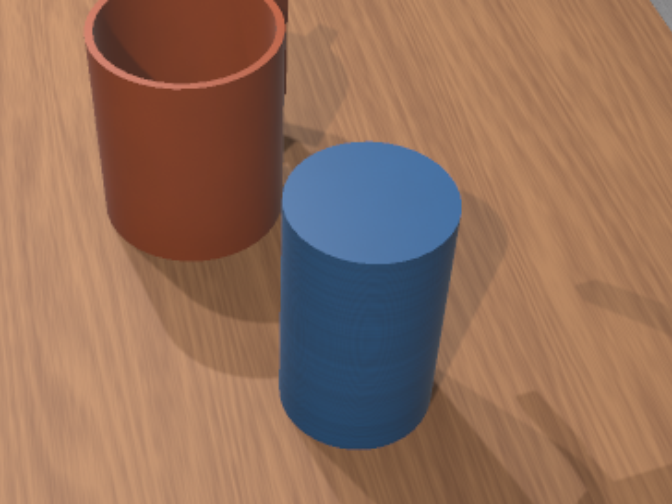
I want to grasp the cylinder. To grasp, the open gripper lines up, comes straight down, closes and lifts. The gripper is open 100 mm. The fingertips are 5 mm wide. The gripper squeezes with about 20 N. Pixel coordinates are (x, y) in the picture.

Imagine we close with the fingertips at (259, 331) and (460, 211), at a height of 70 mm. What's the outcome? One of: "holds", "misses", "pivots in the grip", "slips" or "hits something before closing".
holds
